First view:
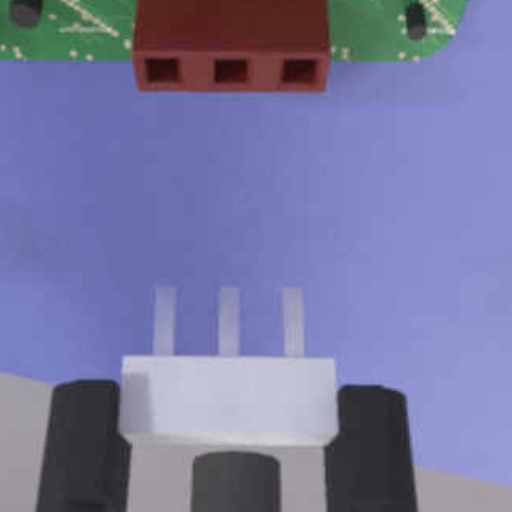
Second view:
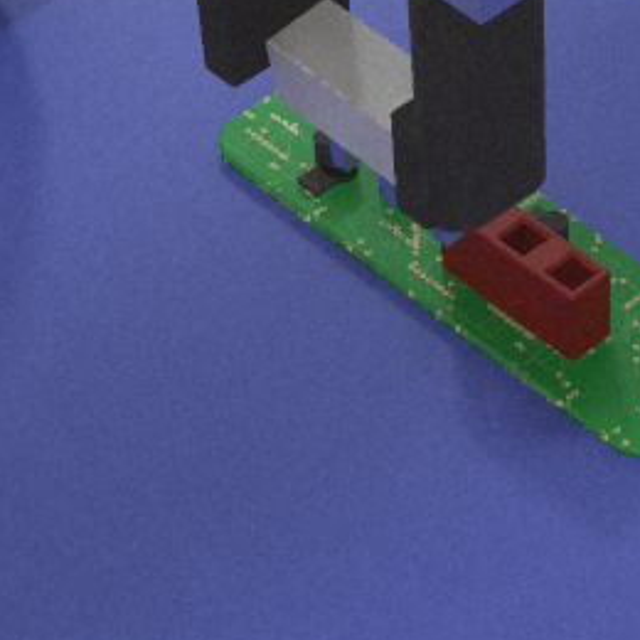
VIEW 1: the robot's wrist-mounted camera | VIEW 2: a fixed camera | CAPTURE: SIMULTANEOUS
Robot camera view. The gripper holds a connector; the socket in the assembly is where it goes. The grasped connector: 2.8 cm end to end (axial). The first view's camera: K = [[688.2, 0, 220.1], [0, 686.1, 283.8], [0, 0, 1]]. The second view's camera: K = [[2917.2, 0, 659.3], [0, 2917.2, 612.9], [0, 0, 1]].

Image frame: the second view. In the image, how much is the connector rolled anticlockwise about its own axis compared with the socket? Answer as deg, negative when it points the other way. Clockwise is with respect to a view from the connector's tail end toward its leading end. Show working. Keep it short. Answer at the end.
Across its leading end, its midline runs from (389, 203) to (405, 191)
Matched to the socket, that would run from (389, 204) to (405, 191)
So it's rolled about 1° clockwise
Answer: -1
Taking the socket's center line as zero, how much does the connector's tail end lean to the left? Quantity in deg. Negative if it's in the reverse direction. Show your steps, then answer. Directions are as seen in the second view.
Leading end at (397, 197)
20 mm back along its center line: (382, 112)
If it were straight, that would be at (390, 105)
The difference has a component of 8.7 px to the left
At about 6.38 px/mm, that's 8.7 / 6.38 = 1.4 mm
Its tail end leans asin(1.4 / 20) = 4° that way, so its leading end points to the right
Answer: 4
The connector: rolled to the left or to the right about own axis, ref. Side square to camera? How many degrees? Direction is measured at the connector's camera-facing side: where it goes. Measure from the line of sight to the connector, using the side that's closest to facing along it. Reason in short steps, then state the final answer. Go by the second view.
Across its leading end, its midline runs from (389, 203) to (405, 191)
Square to the camera, that would run from (386, 199) to (408, 195)
So it's rolled about 35° to the right
Answer: Right, 35 degrees
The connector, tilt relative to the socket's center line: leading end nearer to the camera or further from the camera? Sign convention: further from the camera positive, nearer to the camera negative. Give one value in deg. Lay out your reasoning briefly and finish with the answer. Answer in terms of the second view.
If it were straight, the connector would be seen about 46° from end-on
It's seen about 42° from end-on
Its tail end leans 46 - 42 = 4° nearer to the camera, so its leading end points further from the camera
Answer: 4
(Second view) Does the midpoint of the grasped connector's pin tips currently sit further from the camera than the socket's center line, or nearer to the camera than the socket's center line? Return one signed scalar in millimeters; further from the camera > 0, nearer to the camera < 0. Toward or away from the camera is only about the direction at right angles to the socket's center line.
-18.6
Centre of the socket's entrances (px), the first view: (230, 74)
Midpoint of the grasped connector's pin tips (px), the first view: (229, 290)
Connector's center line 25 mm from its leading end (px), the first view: (228, 420)
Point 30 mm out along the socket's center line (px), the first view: (227, 219)
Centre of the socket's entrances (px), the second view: (523, 236)
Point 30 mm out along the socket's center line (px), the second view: (519, 107)
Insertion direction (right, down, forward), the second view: [-0.01, 0.62, 0.79]
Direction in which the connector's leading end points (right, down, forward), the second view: [0.05, 0.55, 0.83]
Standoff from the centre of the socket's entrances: 28.3 mm
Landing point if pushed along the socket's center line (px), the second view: (406, 318)
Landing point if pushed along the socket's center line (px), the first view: (231, 170)
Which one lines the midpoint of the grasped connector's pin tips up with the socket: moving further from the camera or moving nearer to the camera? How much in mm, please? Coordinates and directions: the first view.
Nearer, 27.9 mm
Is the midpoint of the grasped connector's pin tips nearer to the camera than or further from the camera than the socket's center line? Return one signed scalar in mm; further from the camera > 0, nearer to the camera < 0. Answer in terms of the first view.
27.9
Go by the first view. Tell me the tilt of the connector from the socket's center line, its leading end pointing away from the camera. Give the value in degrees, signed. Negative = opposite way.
-6
